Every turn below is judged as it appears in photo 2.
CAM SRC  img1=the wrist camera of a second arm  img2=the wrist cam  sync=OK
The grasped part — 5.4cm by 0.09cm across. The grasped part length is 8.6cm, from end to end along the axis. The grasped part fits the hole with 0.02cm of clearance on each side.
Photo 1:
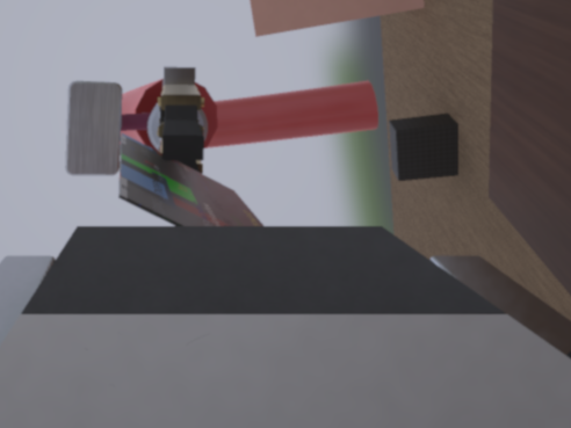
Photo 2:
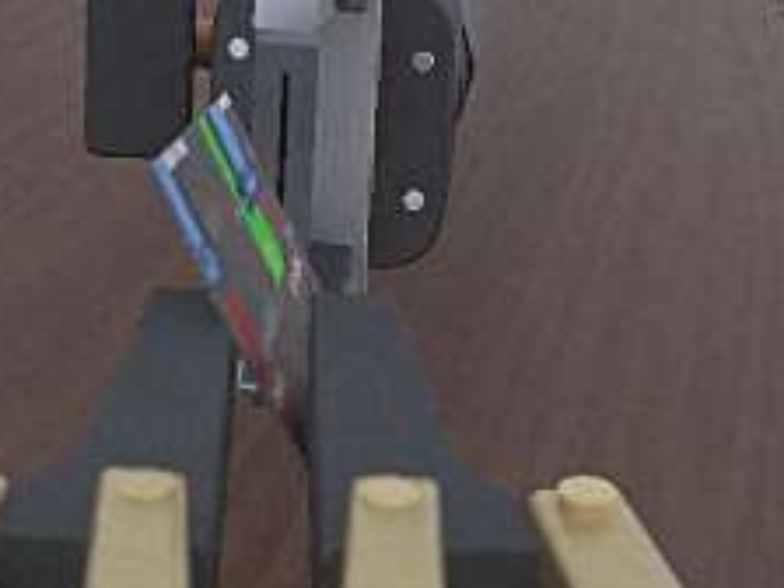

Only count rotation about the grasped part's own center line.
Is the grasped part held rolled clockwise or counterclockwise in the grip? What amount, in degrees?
counterclockwise, 27°
